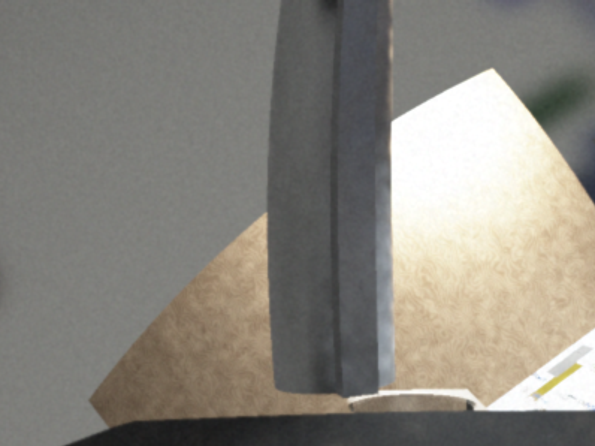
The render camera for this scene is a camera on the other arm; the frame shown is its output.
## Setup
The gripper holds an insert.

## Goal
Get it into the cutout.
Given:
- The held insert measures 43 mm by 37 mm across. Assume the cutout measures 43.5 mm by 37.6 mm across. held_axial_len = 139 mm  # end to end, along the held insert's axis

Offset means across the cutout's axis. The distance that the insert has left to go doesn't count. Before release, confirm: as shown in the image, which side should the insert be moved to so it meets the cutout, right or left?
Right
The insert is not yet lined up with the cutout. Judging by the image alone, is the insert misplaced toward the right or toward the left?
Toward the left
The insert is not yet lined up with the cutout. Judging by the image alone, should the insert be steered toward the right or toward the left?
Toward the right
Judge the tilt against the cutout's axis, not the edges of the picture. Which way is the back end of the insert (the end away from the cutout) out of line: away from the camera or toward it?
Toward it
